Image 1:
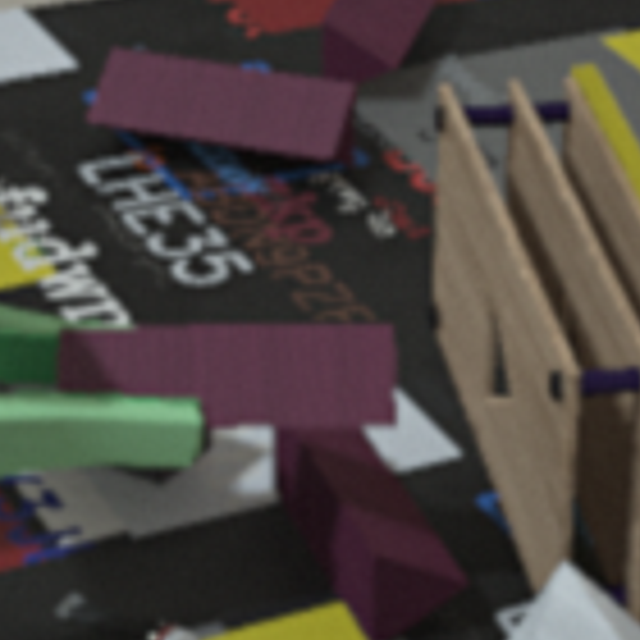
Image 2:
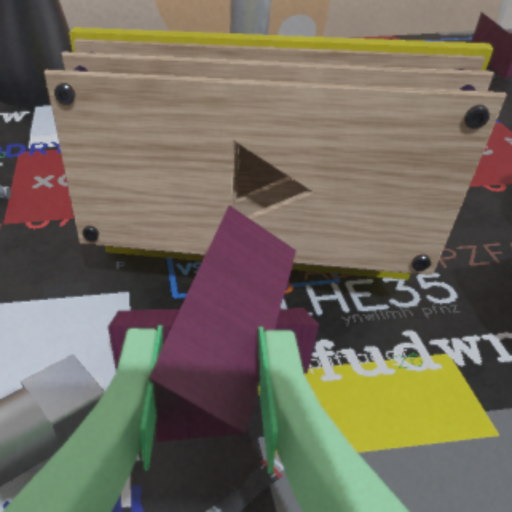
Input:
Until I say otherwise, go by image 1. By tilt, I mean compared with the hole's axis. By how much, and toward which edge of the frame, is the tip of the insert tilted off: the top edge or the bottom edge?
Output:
3° toward the bottom edge

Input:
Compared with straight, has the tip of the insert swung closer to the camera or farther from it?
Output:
closer

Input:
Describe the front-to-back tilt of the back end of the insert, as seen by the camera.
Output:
Leaning away from the camera

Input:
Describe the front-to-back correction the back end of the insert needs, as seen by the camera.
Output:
Leaning toward the camera

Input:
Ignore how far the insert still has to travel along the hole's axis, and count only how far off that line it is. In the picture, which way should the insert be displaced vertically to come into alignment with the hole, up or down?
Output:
Up

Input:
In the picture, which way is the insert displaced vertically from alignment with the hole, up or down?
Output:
Down

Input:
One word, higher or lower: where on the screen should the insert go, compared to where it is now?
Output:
higher

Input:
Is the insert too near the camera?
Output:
No
